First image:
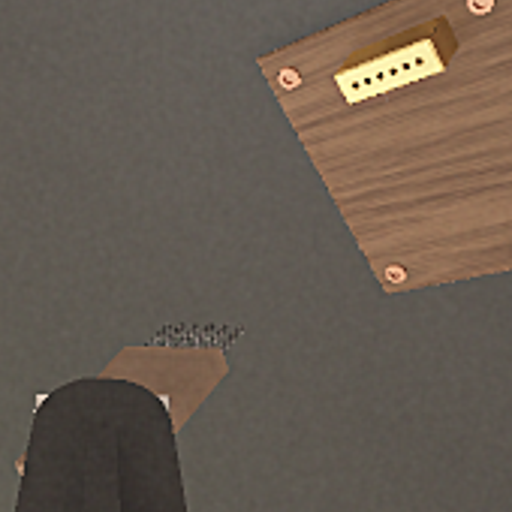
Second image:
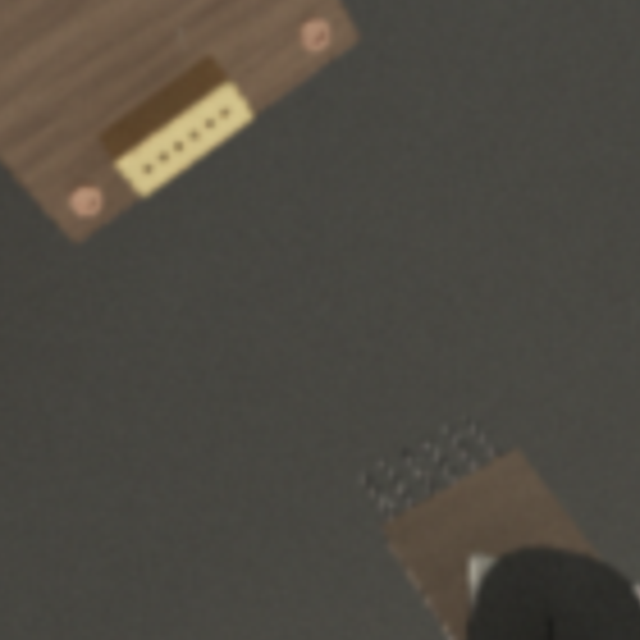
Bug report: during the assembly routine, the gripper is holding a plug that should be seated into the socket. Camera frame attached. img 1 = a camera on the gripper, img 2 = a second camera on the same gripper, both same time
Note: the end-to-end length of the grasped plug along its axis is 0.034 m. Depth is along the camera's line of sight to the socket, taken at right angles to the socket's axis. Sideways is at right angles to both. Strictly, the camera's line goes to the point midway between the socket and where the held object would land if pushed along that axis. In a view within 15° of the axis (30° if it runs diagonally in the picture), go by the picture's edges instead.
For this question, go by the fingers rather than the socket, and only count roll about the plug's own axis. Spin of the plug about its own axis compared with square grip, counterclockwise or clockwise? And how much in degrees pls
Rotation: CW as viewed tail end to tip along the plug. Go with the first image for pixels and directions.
Counterclockwise, 26°
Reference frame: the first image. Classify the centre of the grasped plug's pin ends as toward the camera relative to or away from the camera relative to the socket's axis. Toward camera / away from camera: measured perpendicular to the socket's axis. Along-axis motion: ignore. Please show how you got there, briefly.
The first image: tip at x=204, y=325, socket at x=386, y=74
The second image: tip at x=416, y=445, socket at x=187, y=141
Let g be the gap along the axis, d the offset away from the first image's camera, and s the offset to the right in the first image
s ≈ -0.8 mm
In the first image it looks 40.4 mm out along the axis: 0.57 g + 0.82 d = 40.4
In the second image it looks 37.3 mm out along the axis: 0.54 g - 0.47 d - 0.7 s = 37.3
Solving: g = 69.1 mm, d = 1.2 mm
Answer: Away
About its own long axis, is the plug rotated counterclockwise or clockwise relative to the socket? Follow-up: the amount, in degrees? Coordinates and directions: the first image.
Clockwise, 11°
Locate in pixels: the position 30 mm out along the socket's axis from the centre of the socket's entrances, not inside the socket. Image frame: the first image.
x=320, y=169
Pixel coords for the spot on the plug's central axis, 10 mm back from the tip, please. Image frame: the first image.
x=167, y=366
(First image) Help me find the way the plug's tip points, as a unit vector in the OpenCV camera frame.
[0.56, -0.61, 0.57]
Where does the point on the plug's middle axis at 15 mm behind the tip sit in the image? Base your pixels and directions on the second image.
x=486, y=544
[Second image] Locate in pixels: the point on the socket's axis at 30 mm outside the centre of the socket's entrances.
x=269, y=260
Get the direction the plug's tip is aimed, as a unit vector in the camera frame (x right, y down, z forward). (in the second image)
[-0.51, -0.72, 0.48]
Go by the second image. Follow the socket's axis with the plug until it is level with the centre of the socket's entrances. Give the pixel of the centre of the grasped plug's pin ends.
x=197, y=133
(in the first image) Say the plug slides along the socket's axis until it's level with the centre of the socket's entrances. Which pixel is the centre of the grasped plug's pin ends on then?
x=378, y=77
